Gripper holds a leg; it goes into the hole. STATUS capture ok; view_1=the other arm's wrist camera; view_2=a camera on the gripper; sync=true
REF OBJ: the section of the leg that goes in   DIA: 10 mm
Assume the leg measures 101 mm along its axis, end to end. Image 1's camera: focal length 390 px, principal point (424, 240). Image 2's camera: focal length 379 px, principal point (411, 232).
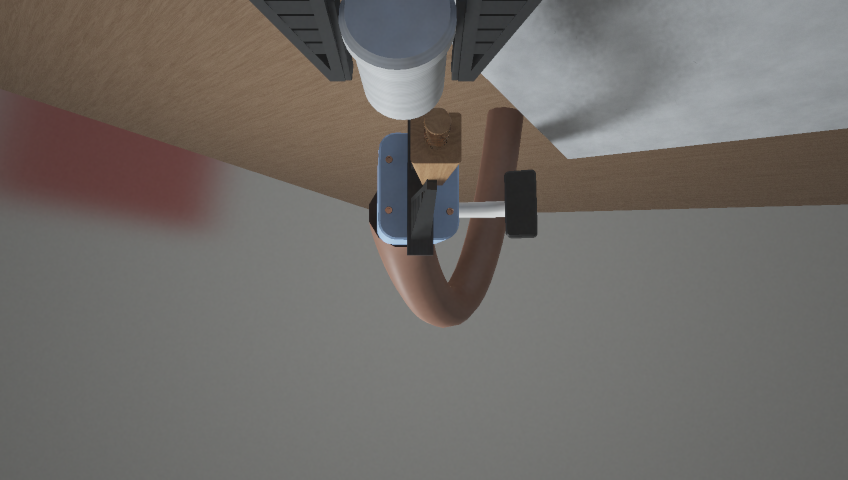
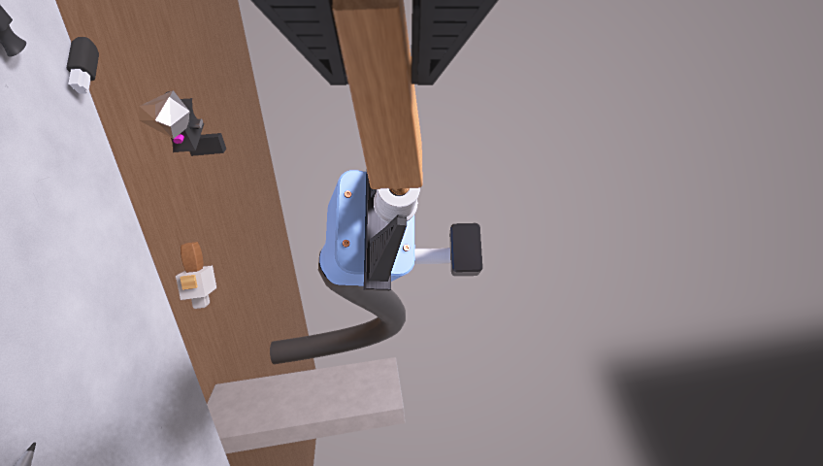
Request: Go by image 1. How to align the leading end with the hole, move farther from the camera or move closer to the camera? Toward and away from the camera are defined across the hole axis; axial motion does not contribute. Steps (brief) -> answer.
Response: Image 1: leading end at (437, 120), hole at (403, 82)
Image 2: leading end at (399, 185), hole at (398, 186)
Let g be the gap along the axis, d the offset away from image 1's camera, and s the offset to the right in image 1
s ≈ 10.5 mm
In image 1 it looks 13.2 mm out along the axis: 0.52 g - 0.85 d + 0.07 s = 13.2
In image 2 it looks 0.5 mm across the axis (right is positive): -0.99 d + 0.16 s = 0.5
Solving: g = 25.9 mm, d = 1.2 mm
So: closer

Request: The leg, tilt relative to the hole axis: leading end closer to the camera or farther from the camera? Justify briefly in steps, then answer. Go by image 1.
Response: Leading end at (437, 120)
50 mm back along its center line: (434, 154)
If it were straight, that would be at (434, 169)
The difference has a component of 13.8 px farther from the camera
At about 2.0 px/mm, that's 13.8 / 2.0 = 6.9 mm
Its tail end leans asin(6.9 / 50) = 8° that way, so its leading end points closer to the camera
So: closer

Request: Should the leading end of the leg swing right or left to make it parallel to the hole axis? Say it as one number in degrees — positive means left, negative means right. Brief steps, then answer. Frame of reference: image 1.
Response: Leading end at (437, 120)
50 mm back along its center line: (434, 154)
If it were straight, that would be at (434, 169)
The difference has a component of 0.6 px right
At about 2.1 px/mm, that's 0.6 / 2.1 = 0.3 mm
Its tail end leans asin(0.3 / 50) = 0° that way
So: 0

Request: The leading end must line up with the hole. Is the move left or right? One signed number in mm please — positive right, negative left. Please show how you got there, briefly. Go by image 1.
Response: Leading end at (437, 120), hole at (403, 82)
Gap along the axis ≈ 26.0 mm
Pushed straight in, it lands at (440, 78)
Its miss has a component of 37.0 px right
Scale that way ≈ 3.52 px/mm
Offset = 37.0 / 3.52 = 10.5 mm
So: -10.5
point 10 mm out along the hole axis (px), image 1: (405, 100)
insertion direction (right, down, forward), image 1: [0.00, -0.16, -0.99]
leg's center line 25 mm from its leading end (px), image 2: (395, 160)
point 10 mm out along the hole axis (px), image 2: (399, 178)
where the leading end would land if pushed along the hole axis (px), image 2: (396, 205)

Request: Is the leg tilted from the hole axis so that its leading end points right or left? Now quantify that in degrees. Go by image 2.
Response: 8 degrees right

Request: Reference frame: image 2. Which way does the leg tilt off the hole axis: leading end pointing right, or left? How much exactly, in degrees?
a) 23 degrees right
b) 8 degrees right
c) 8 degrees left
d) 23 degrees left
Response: b

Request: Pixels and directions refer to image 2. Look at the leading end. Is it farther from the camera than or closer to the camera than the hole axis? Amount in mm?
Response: 10.6 mm closer

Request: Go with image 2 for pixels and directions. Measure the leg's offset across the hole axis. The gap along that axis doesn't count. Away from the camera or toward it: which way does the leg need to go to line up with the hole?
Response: away
